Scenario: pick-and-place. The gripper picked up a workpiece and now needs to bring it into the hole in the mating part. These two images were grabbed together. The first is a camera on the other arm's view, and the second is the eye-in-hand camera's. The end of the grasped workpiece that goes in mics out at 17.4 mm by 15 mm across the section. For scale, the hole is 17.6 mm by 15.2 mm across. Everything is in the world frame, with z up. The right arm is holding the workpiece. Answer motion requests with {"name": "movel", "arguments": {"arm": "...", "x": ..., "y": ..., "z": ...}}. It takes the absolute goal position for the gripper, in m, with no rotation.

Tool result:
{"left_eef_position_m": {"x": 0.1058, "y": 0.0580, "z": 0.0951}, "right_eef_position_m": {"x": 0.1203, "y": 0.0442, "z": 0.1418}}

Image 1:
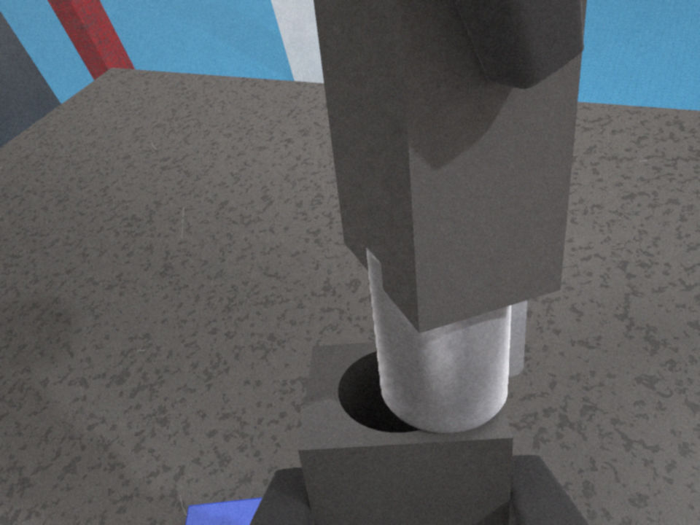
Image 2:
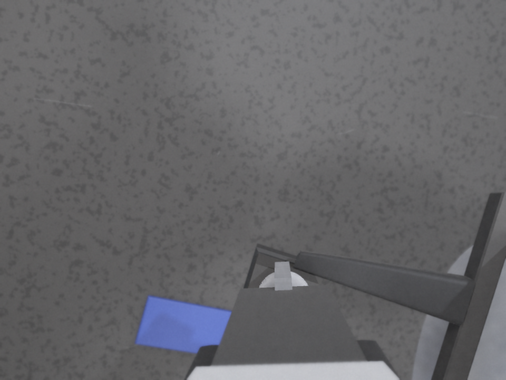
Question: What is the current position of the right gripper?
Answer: {"x": 0.1203, "y": 0.0442, "z": 0.1418}
